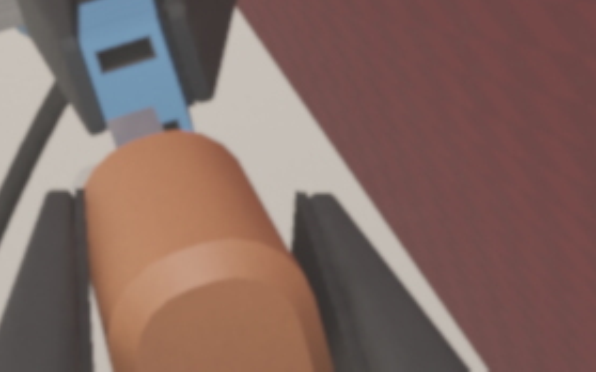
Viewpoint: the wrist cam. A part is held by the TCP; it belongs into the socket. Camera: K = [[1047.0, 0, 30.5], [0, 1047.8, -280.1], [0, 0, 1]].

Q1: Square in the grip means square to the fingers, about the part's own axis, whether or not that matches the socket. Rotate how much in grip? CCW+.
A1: -16°

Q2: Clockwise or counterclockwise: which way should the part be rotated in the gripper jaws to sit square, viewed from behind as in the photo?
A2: Clockwise

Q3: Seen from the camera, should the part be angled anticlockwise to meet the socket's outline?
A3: Yes

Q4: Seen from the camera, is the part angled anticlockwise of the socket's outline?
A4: No

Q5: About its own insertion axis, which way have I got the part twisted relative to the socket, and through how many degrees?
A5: Clockwise, through 2 degrees.

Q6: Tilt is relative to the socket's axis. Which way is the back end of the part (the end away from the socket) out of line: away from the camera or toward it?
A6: Away from the camera

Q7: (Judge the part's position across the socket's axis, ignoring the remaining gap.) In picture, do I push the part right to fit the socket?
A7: Yes

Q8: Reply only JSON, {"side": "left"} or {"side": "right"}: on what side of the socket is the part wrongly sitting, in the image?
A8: {"side": "left"}

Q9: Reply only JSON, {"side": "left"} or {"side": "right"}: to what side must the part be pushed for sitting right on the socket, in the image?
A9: {"side": "right"}

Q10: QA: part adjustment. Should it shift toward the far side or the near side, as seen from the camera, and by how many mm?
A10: Near side, 3.4 mm

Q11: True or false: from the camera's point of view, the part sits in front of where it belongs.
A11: False

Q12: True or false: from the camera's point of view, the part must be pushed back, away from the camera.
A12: False

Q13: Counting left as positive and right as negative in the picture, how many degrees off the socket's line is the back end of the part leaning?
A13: -7°
